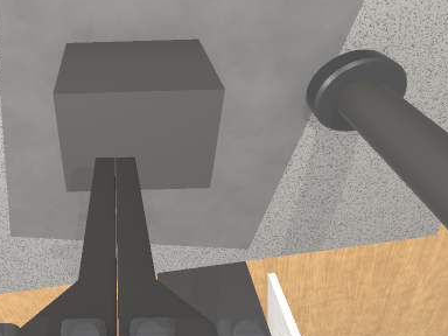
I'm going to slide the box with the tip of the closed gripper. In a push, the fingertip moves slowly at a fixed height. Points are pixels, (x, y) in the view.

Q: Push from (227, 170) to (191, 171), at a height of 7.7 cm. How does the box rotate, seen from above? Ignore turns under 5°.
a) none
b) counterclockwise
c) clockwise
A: c

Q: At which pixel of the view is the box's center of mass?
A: (135, 112)
